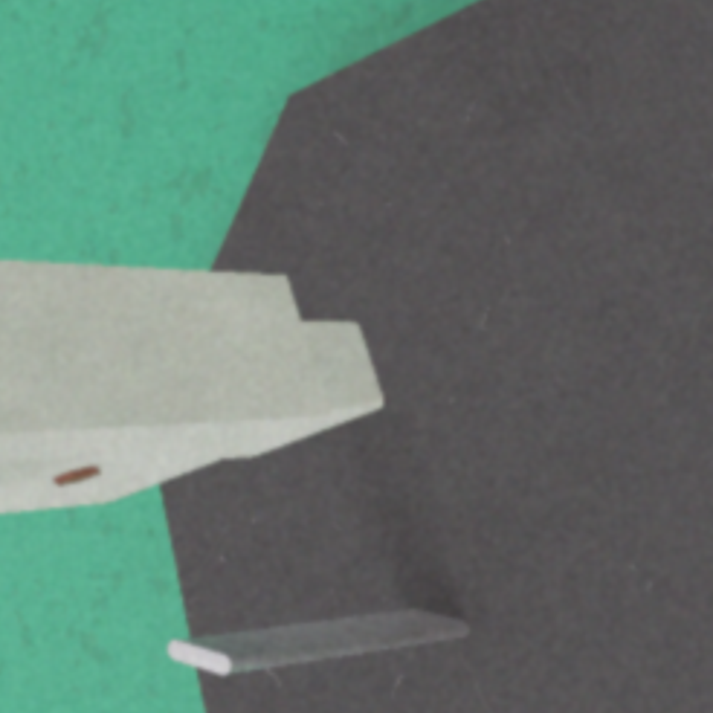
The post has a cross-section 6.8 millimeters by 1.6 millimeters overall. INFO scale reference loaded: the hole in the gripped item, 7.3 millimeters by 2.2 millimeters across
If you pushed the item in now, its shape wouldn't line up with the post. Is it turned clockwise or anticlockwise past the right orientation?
It's turned anticlockwise past it.
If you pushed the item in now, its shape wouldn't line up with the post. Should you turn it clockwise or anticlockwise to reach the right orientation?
Turn it clockwise.
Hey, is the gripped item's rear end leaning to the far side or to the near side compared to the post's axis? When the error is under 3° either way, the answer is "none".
Near side
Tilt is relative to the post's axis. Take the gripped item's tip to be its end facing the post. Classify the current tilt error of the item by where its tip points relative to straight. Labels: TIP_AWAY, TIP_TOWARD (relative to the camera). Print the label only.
TIP_AWAY
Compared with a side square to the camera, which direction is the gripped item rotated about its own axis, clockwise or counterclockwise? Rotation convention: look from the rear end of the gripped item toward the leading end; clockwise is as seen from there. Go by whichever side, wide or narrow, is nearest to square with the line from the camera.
Counterclockwise
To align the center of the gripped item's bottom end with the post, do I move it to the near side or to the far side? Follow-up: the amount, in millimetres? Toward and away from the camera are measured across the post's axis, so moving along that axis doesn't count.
21 mm to the far side
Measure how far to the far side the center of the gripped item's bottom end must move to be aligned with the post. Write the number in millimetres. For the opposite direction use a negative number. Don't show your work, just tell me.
21
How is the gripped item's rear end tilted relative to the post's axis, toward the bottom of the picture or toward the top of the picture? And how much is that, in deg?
1.8° down
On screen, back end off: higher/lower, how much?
Lower, 1.8°
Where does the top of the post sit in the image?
x=198, y=657
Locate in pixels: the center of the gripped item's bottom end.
x=303, y=390
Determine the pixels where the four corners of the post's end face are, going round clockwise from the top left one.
x=170, y=639, x=230, y=657, x=228, y=676, x=168, y=656
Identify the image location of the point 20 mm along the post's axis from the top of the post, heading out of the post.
x=36, y=680
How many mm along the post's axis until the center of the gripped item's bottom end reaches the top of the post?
10 mm
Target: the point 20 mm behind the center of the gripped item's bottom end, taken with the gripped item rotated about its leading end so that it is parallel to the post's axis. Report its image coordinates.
x=121, y=390
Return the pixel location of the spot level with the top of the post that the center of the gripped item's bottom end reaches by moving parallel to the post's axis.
x=383, y=390
